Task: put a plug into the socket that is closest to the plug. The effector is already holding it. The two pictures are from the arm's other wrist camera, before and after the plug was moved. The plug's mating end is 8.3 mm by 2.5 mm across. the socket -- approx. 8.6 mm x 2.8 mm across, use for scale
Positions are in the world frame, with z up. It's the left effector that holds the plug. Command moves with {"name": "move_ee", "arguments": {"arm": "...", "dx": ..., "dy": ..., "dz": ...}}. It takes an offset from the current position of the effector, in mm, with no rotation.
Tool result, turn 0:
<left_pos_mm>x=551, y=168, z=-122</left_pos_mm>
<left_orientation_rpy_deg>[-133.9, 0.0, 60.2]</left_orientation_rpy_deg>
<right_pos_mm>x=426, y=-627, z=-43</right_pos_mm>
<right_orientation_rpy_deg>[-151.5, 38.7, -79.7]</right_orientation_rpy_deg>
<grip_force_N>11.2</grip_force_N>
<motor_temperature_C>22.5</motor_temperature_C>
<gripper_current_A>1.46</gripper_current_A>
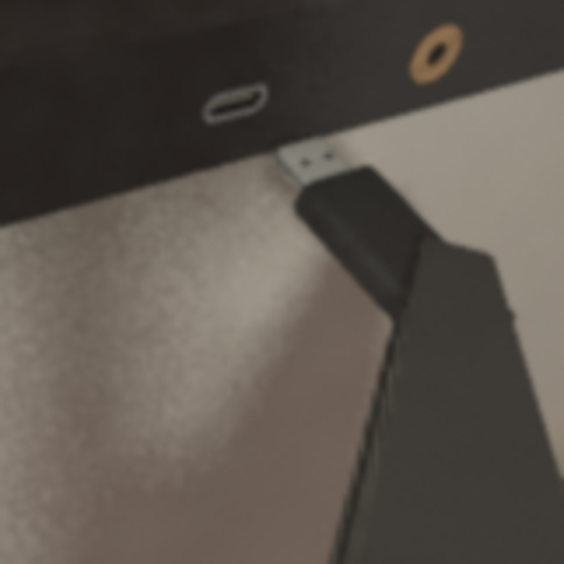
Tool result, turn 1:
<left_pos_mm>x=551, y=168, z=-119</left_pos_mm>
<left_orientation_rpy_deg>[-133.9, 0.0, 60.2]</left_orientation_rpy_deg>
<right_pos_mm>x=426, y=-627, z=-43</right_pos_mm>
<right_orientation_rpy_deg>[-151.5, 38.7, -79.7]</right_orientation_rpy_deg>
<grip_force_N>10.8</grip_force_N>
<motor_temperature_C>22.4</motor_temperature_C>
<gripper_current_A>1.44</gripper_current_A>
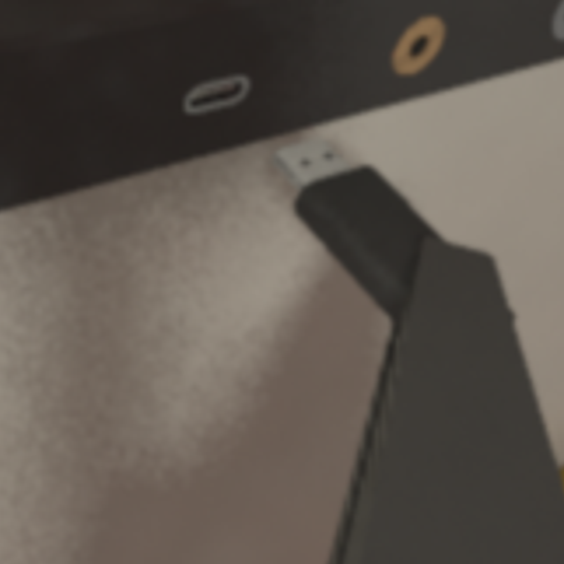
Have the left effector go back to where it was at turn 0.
{"name": "move_ee", "arguments": {"arm": "left", "dx": 0, "dy": 0, "dz": -3}}
